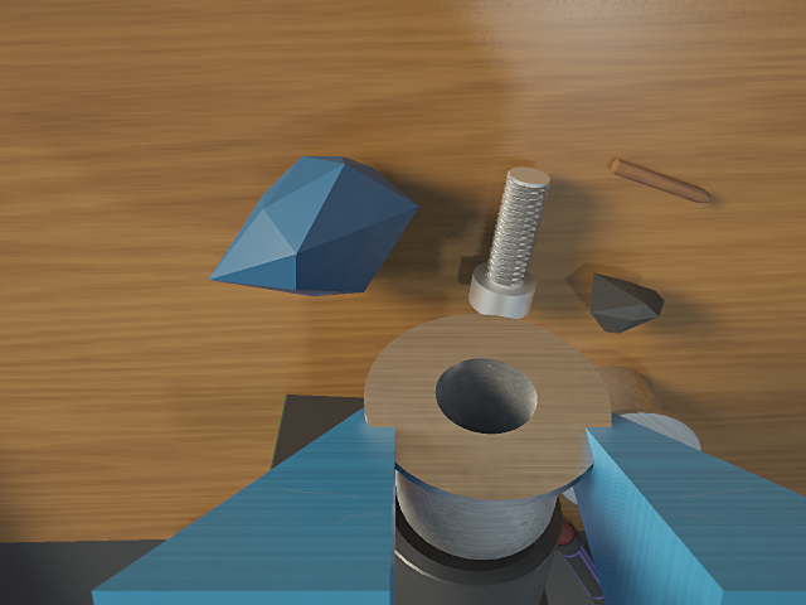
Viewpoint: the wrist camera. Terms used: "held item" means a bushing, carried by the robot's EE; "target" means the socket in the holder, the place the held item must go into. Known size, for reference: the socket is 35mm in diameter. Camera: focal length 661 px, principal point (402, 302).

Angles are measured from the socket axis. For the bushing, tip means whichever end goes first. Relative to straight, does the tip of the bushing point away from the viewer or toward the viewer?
away
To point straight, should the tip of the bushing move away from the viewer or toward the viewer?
toward
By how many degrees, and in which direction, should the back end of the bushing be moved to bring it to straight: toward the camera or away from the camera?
6°, away from the camera
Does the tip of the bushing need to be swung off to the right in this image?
No.
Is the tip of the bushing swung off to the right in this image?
Yes.
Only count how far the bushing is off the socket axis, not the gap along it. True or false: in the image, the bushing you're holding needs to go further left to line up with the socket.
True
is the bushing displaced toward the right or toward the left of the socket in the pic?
toward the right
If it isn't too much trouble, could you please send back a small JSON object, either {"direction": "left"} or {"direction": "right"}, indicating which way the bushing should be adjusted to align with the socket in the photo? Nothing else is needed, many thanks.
{"direction": "left"}
